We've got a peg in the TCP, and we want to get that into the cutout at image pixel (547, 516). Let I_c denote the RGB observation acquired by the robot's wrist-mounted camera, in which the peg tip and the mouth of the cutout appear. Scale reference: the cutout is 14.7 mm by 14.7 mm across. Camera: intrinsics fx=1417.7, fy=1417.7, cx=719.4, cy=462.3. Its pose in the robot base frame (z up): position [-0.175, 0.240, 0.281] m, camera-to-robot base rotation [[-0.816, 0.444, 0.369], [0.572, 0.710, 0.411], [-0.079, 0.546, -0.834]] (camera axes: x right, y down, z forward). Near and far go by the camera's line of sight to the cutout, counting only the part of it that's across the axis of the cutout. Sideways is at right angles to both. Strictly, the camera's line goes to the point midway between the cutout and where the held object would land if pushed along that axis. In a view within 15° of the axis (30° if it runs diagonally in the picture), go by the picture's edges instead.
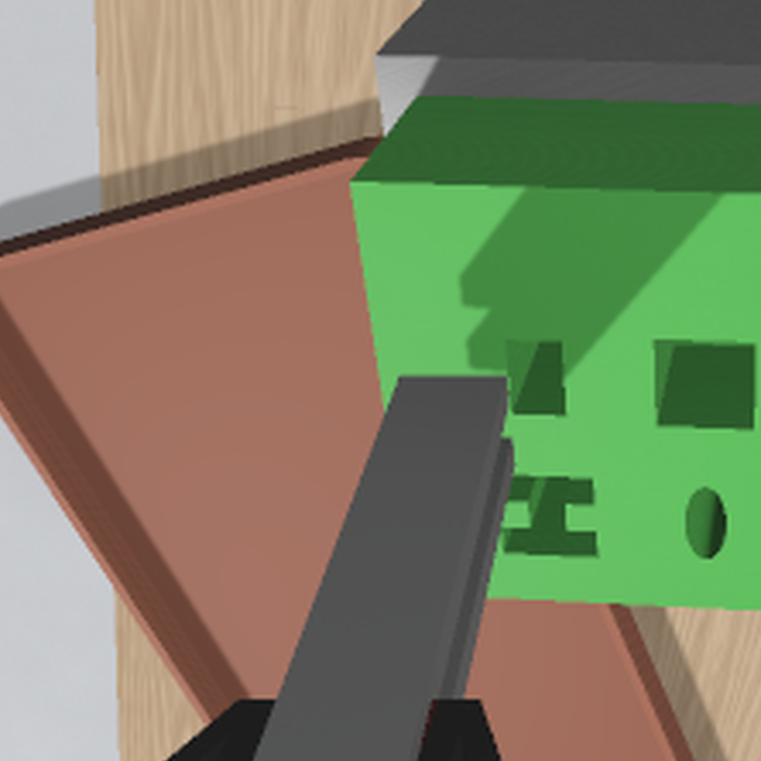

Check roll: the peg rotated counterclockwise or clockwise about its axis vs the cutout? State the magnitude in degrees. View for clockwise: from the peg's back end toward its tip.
0 deg
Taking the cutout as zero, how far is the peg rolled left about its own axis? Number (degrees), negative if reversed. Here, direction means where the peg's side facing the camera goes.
0
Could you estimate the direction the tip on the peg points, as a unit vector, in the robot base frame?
[0.06, -0.05, -1.00]
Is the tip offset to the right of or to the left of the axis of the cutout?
Left
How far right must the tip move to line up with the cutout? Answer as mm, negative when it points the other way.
16.6
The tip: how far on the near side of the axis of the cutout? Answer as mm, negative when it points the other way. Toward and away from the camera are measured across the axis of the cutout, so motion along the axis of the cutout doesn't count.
18.2
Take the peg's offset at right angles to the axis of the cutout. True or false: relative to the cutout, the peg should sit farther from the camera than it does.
True
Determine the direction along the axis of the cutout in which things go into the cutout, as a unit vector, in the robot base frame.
[0.00, 0.00, -1.00]
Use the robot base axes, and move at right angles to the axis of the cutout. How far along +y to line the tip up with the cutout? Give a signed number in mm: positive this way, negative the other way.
23.9
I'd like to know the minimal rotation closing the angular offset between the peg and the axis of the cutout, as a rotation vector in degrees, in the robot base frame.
[3, 4, 0]
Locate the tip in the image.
(458, 420)
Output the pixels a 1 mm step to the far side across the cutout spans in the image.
5.3
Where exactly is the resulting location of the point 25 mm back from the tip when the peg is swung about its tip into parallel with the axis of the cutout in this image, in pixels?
(410, 528)
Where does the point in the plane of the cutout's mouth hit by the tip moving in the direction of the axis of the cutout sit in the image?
(475, 382)
